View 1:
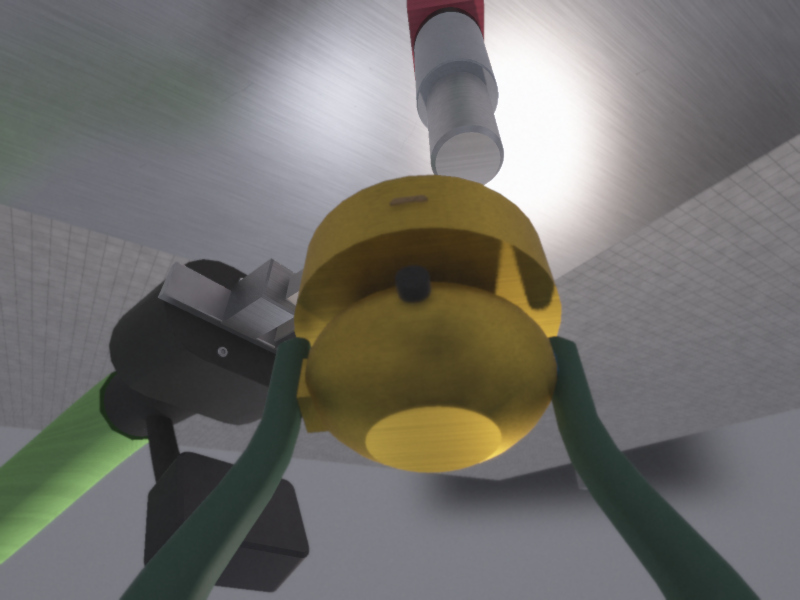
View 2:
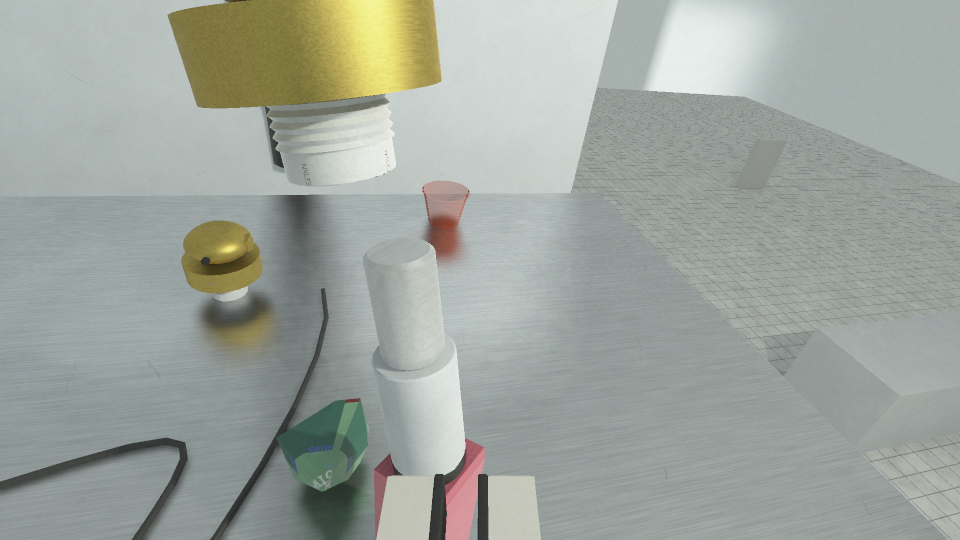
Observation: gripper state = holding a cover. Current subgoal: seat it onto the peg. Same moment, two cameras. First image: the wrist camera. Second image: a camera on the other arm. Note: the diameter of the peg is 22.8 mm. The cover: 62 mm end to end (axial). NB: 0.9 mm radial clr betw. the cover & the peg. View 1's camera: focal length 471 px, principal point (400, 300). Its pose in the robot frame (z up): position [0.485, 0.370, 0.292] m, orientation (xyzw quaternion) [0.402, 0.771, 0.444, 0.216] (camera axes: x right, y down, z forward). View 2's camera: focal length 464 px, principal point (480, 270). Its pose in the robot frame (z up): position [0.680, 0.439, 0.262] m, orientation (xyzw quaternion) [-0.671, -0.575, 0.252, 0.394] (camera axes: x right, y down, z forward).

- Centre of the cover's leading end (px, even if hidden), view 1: (420, 228)
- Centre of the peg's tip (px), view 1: (467, 162)
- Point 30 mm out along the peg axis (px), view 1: (478, 223)
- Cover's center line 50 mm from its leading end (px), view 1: (429, 384)
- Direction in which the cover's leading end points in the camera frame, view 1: [-0.01, -0.71, 0.70]
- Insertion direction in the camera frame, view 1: [0.00, -0.74, 0.67]
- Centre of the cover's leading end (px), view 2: (343, 171)
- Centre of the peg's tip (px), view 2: (398, 250)
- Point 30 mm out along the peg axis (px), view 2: (384, 155)
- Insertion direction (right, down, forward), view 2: [0.05, 0.88, 0.47]
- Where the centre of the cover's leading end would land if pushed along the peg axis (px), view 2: (362, 270)
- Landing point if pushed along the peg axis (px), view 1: (418, 168)
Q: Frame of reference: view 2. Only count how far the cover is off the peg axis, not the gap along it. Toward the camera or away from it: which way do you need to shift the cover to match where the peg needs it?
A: Away
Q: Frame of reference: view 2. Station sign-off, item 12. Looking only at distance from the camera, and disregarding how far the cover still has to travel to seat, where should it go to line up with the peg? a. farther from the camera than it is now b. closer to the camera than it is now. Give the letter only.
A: a
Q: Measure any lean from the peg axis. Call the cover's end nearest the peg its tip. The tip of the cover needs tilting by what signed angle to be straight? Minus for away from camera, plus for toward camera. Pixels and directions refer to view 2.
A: -2°
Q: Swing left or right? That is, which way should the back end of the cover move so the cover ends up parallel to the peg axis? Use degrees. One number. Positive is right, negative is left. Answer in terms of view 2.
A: 1
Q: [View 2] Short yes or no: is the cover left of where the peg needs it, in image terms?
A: Yes
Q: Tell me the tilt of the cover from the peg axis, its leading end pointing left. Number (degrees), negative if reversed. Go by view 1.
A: 1
